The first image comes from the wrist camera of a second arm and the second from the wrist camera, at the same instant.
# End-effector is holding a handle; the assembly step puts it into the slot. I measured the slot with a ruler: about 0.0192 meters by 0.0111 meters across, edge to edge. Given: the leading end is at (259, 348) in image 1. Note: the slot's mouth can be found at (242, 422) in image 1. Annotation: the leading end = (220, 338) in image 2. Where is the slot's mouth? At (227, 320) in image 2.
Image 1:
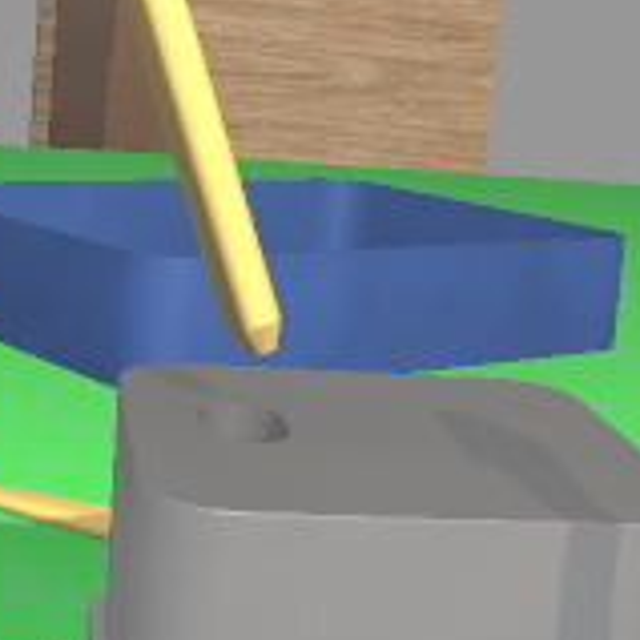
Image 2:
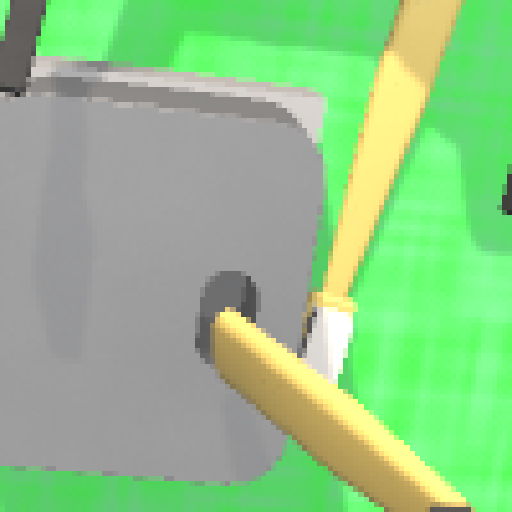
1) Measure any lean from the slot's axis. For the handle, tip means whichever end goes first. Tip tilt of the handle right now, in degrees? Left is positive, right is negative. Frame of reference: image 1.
-21°

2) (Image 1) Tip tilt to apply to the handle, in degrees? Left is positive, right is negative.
+21°

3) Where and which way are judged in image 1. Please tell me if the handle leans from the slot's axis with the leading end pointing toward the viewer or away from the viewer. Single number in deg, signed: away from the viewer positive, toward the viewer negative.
2

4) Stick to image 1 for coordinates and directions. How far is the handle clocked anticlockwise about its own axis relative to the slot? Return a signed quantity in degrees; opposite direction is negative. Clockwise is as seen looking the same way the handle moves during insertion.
10
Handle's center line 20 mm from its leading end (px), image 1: (213, 196)
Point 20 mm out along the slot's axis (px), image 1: (254, 266)
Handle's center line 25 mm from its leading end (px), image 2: (277, 385)
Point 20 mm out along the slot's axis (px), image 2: (232, 350)
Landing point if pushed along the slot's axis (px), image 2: (218, 325)
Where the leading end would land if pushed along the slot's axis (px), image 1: (253, 420)

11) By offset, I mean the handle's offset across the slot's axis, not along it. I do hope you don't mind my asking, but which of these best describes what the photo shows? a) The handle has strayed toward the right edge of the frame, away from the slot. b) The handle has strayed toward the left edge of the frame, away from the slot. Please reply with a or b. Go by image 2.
b

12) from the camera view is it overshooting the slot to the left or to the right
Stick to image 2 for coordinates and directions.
to the left
